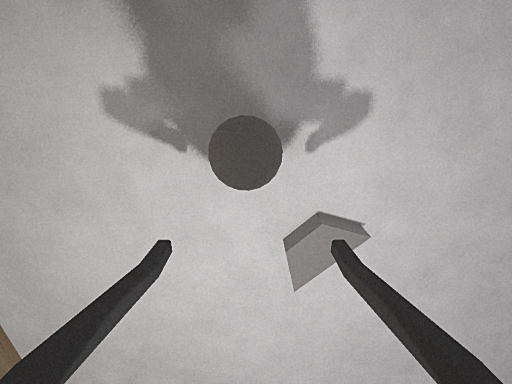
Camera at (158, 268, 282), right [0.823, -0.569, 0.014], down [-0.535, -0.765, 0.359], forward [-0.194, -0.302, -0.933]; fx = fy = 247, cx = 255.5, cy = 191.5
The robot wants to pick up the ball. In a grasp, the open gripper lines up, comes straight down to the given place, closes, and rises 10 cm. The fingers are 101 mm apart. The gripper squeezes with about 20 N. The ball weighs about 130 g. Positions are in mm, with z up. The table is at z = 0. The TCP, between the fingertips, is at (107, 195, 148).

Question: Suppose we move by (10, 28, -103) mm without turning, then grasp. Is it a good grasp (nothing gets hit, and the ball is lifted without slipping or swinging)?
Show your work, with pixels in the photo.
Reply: Open fingertips: (192, 162) and (295, 162)
Their height above the table: 45 mm
Way in: clear.
The fingers overlap it by 28 mm from their tips.
Width at the pads: 70 mm
Once gripped, the pads press on it about 15° from head-on.
Weight: about 130 g
Center of mass: (245, 153), 7 mm horizontally from the middle of where it's gripped
The pads can hold that.
Answer: Yes
